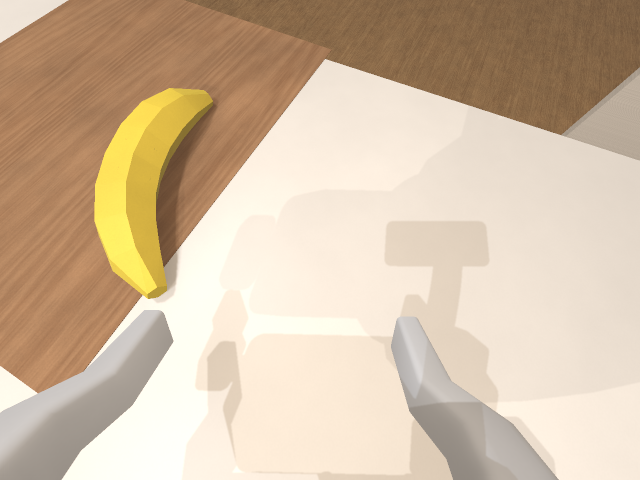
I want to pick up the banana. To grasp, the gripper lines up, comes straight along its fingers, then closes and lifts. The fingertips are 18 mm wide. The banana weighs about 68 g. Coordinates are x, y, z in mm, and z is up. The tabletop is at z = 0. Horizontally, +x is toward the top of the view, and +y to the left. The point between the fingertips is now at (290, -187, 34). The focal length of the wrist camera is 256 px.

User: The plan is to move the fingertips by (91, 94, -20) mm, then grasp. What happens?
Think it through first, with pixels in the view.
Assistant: Open fingertips: (63, 168) and (210, 172)
Their height above the table: 14 mm
Way in: clear.
The fingers overlap it by 30 mm from their tips.
Width at the pads: 31 mm
Once gripped, the pads press on it about 5° from head-on.
Weight: about 68 g
Center of mass: (146, 169)
The pads can hold that.
Answer: It's held firmly, and lifts cleanly.

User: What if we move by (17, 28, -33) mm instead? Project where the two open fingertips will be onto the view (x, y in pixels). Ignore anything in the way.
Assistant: (156, 297) and (321, 301)

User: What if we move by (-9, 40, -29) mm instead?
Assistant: (112, 352) and (295, 356)

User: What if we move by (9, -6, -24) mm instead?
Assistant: (210, 310) and (389, 315)
